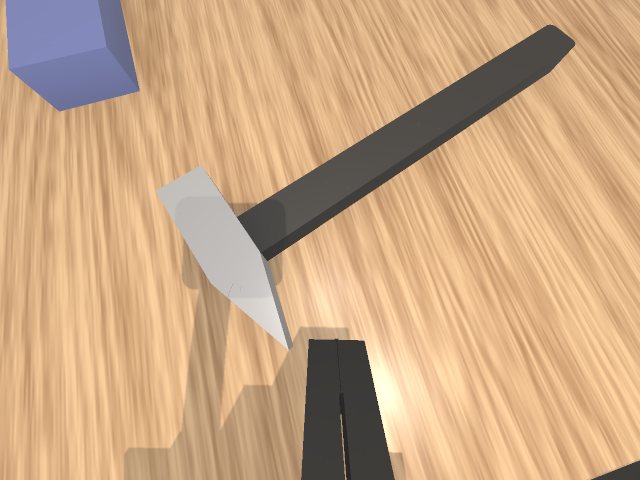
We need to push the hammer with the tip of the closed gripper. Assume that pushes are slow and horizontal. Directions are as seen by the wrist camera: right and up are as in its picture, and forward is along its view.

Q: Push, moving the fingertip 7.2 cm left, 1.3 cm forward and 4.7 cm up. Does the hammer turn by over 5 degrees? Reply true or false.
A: true

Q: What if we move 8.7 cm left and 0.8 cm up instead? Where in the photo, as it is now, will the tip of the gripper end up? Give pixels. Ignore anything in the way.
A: (148, 331)
